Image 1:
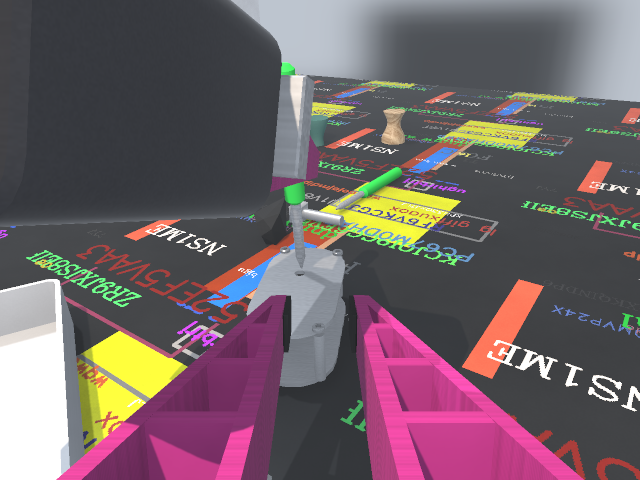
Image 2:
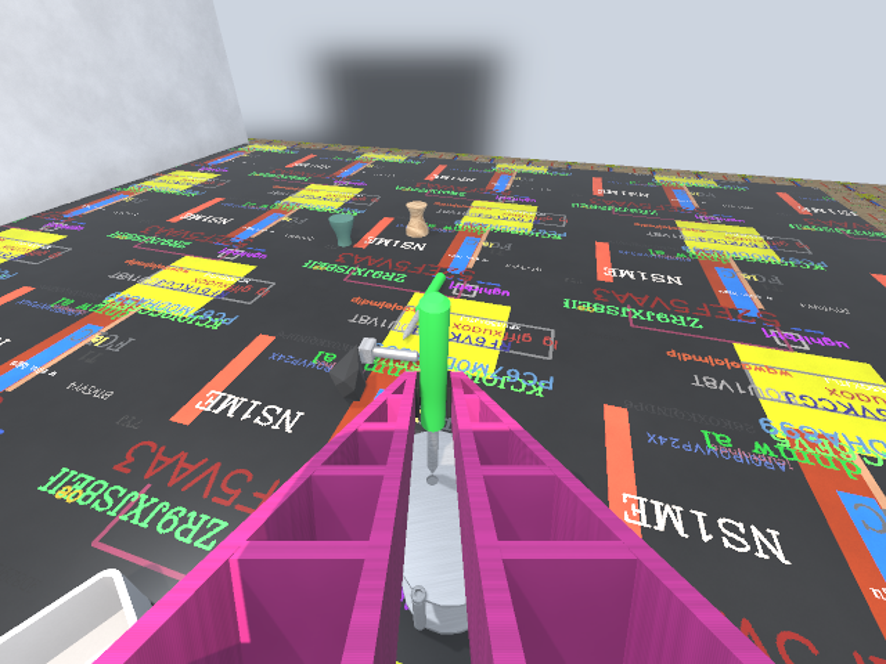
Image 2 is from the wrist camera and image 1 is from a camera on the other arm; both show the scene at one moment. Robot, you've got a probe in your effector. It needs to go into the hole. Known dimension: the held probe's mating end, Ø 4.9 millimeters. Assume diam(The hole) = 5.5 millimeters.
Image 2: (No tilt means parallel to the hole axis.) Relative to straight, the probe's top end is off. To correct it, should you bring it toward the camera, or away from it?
away

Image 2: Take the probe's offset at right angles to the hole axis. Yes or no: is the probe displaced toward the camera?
No
